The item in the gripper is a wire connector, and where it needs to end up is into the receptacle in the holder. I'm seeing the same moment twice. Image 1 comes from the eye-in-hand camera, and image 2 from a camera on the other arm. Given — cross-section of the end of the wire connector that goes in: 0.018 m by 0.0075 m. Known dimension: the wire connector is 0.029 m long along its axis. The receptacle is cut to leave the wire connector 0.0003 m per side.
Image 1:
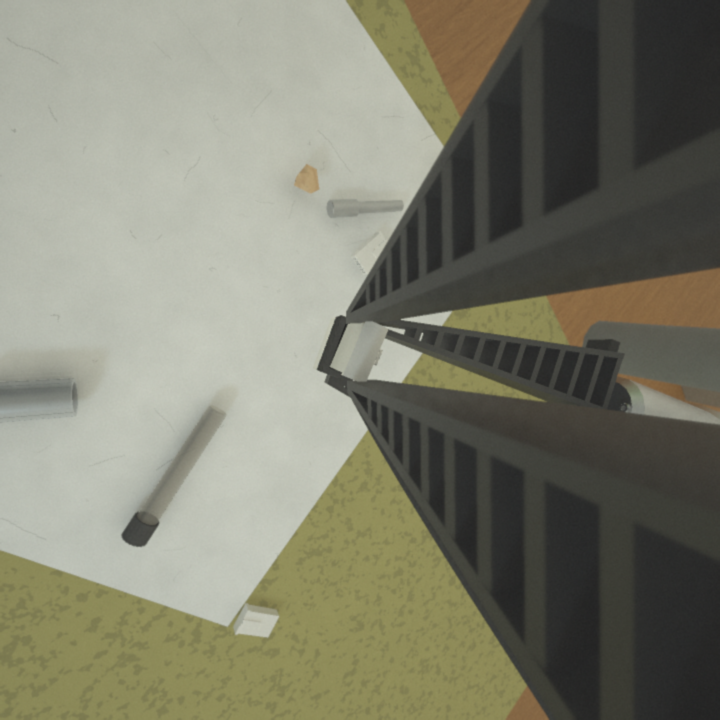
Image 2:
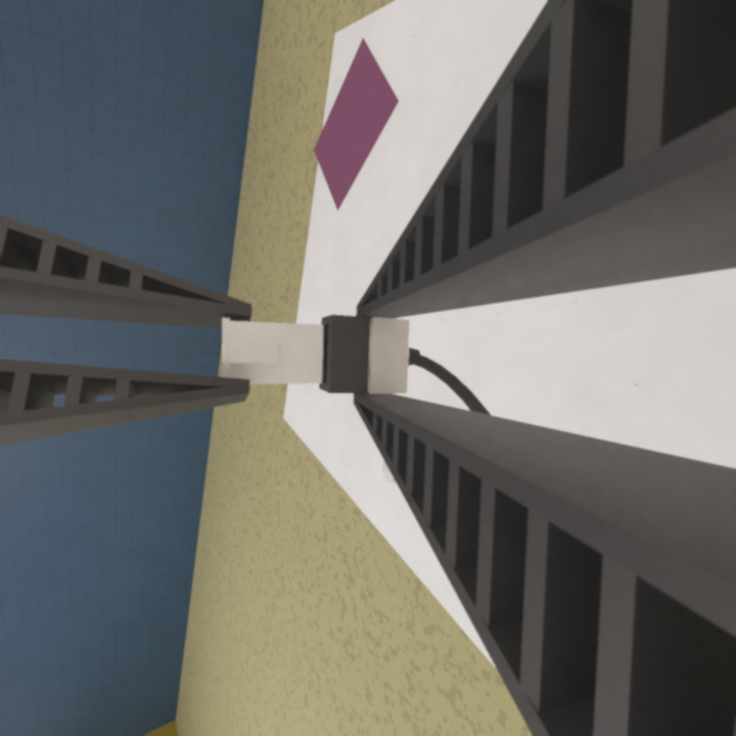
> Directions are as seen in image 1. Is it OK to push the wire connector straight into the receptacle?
Not yet. Turn the wire connector 2.9° counterclockwise, as seen from its back end. Then push it straight in.

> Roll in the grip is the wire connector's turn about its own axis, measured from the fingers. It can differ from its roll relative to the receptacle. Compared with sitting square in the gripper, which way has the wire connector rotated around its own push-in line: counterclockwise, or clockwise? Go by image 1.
It has rotated clockwise, by 23.8 degrees.

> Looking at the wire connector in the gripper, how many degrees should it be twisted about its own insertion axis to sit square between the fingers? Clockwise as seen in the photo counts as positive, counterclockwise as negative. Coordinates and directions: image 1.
-23.8°
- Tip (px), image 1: [347, 349]
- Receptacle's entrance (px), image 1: [346, 349]
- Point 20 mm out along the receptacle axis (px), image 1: [358, 349]
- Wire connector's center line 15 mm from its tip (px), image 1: [356, 350]
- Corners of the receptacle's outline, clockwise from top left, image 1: [345, 323], [364, 330], [348, 374], [329, 367]
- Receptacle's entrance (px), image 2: [324, 353]
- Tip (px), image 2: [320, 353]
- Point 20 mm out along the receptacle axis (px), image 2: [259, 351]
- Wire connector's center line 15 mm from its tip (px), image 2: [271, 352]
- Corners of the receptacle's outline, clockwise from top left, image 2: [322, 324], [328, 323], [326, 384], [320, 381]
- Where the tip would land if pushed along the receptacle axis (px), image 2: [324, 353]
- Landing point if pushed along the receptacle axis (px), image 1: [347, 349]

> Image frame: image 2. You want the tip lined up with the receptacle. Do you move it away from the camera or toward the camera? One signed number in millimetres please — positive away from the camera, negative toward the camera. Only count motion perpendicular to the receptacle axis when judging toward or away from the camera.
0.0
